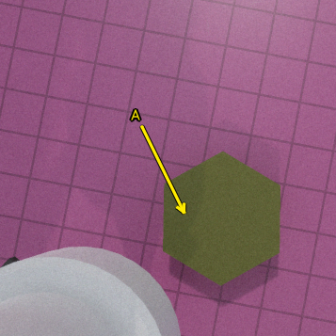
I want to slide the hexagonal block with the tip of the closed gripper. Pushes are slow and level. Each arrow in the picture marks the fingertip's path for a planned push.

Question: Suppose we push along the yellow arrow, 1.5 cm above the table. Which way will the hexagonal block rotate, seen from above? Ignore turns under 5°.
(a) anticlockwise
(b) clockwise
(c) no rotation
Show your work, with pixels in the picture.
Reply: The push goes from [142, 126] to [183, 212].
In the picture, it goes mostly down.
The center of mass is at [223, 216].
The push's line passes left of the center of mass.
Pushing down, left of the center of mass, turns it counterclockwise.
Answer: a
